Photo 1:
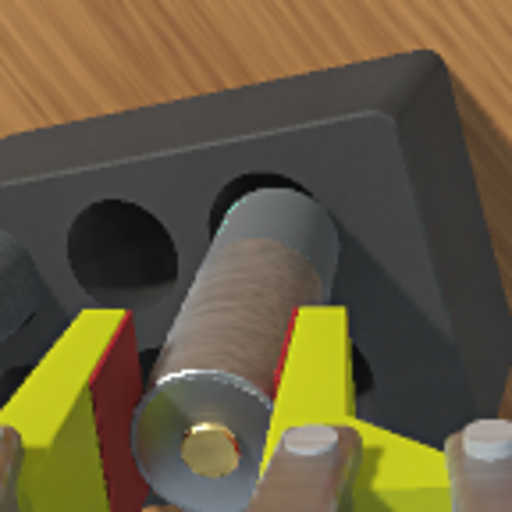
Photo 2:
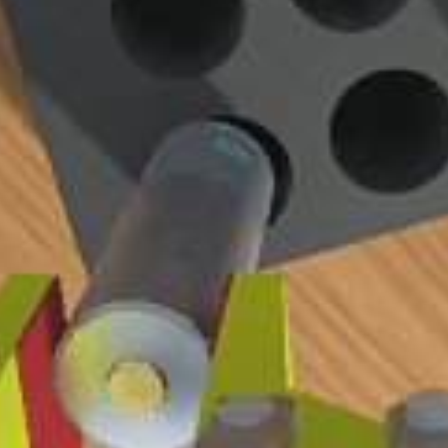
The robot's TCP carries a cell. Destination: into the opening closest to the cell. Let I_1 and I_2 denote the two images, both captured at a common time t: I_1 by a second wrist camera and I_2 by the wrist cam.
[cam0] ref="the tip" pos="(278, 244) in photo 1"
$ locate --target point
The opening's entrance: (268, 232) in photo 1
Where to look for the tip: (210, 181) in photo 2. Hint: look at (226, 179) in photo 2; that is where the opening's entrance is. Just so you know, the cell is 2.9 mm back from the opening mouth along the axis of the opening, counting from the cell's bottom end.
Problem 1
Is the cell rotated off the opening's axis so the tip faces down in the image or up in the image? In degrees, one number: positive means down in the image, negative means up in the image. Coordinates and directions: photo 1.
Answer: 1

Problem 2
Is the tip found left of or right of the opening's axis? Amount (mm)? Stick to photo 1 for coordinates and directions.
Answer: 2.4 mm right

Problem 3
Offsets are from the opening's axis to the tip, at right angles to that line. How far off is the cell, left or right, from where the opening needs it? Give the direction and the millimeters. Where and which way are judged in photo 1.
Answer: 2.4 mm right

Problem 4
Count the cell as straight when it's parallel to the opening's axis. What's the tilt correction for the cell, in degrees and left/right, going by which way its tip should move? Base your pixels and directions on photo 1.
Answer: 9° right
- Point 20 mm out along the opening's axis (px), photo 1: (228, 280)
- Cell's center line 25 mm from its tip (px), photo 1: (257, 307)
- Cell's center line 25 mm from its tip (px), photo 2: (187, 243)
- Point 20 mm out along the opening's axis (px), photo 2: (234, 224)
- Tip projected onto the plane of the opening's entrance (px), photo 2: (209, 175)
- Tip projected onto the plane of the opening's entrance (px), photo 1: (284, 238)

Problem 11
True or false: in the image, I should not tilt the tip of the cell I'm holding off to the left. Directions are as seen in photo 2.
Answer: False

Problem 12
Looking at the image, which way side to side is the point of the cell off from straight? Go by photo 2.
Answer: Right

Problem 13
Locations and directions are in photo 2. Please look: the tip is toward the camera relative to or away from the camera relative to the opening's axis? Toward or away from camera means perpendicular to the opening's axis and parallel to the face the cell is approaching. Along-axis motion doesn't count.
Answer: Toward

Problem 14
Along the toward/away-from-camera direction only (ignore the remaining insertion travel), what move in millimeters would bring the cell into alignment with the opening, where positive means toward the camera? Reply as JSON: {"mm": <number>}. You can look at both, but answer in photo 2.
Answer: {"mm": -1.1}
